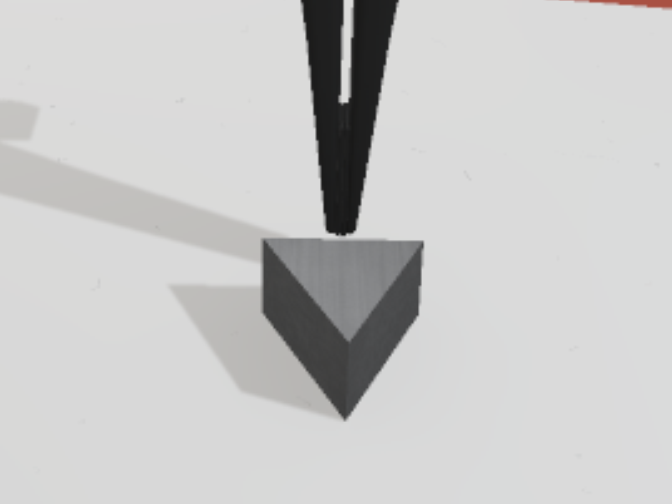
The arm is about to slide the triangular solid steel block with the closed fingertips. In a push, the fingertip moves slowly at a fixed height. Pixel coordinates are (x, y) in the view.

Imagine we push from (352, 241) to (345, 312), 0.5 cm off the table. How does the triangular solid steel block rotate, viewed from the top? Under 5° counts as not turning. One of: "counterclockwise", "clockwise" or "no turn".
no turn
